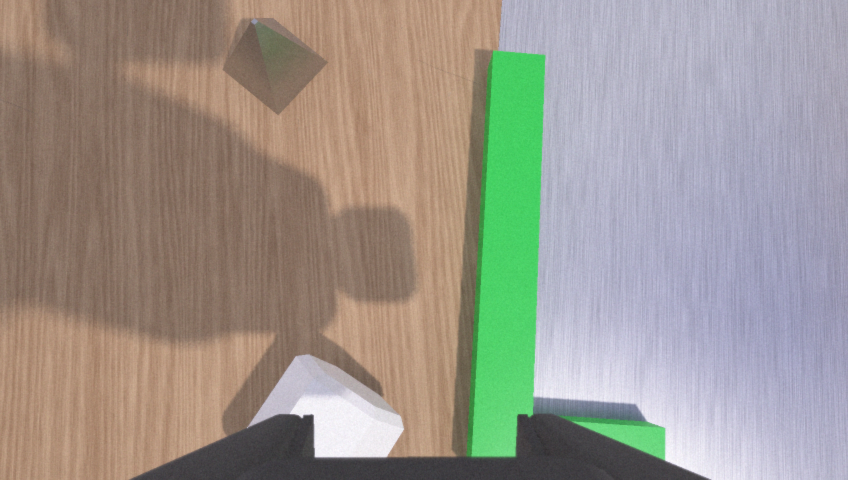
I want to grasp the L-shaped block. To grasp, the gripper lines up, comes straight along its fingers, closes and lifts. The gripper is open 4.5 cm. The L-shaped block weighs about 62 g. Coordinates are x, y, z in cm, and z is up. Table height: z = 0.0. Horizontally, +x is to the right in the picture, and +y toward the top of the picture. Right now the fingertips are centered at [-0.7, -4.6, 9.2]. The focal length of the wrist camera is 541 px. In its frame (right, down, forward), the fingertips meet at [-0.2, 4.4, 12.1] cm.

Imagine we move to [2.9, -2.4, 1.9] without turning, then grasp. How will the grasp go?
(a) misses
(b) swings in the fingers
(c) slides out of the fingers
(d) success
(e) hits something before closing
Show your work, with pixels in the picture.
Open fingertips: [449, 335] and [571, 335]
Their height above the table: 1.9 cm
Way in: clear.
Between the pads: nothing. They close 0.3 cm short of it.
Answer: a
